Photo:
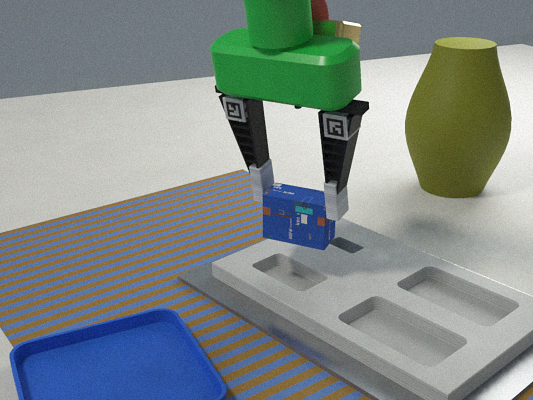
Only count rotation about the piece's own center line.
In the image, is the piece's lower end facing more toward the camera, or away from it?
Away
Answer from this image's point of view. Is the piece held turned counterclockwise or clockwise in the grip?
Counterclockwise
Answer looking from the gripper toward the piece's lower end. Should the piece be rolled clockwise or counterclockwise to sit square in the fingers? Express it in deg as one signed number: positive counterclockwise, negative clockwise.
-9
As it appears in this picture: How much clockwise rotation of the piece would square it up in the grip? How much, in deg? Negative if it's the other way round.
9
